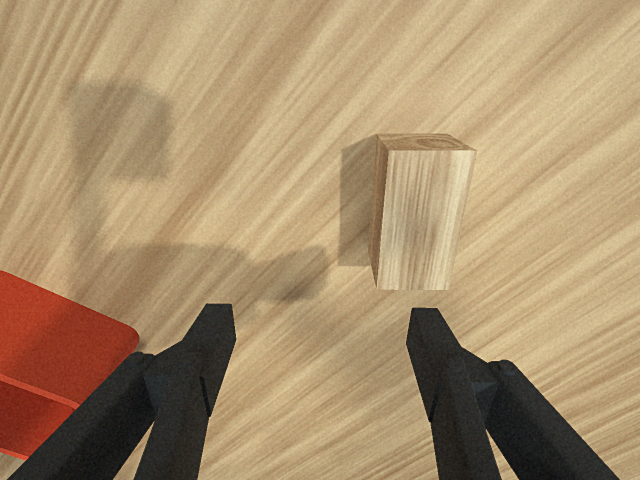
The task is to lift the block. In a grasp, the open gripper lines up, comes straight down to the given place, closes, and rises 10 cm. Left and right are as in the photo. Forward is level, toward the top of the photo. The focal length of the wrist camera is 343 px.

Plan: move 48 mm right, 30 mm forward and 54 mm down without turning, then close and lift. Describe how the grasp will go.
It's held firmly, and lifts cleanly.

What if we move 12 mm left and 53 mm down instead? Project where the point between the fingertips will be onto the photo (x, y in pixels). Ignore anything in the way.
(298, 254)

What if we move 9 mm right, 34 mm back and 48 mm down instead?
(338, 313)
